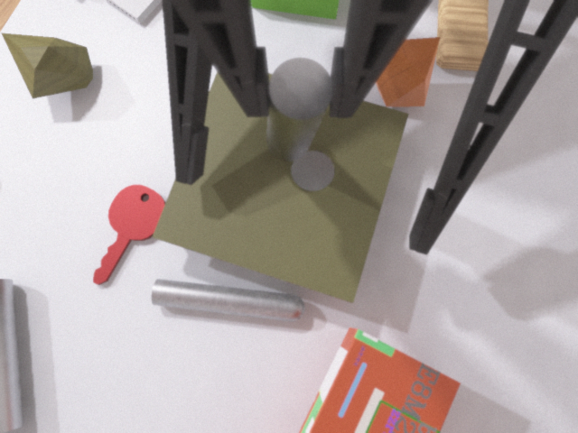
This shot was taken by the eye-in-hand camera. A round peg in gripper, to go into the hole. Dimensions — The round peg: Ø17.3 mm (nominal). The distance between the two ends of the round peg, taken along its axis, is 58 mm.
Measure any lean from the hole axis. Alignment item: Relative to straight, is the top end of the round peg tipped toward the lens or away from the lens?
The top end is tipped 8° toward the lens.

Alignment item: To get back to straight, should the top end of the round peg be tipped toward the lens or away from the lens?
The top end should be tipped 8° away from the lens.

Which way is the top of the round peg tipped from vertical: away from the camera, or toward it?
toward

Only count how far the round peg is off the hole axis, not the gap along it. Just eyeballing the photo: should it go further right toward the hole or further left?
It should go further right.

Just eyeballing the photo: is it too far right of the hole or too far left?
It's too far left.

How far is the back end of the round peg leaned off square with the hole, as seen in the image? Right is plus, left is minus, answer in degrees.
5°

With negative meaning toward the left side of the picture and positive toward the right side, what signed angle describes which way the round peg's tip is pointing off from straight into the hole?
-5°

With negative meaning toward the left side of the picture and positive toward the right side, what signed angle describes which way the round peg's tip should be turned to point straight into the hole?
+5°

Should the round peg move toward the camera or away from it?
toward
